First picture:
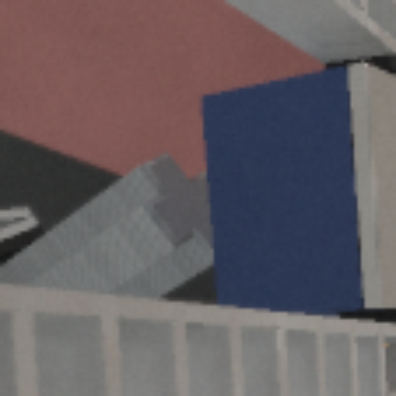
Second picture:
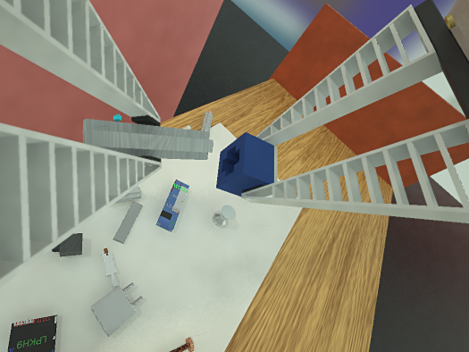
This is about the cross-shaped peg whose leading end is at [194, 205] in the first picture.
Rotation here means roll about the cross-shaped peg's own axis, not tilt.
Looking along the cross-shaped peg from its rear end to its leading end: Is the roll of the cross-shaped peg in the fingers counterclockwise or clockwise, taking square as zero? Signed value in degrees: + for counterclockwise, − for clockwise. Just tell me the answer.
-11
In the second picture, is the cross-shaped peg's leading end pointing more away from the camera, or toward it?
away
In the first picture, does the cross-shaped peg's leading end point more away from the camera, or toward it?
toward
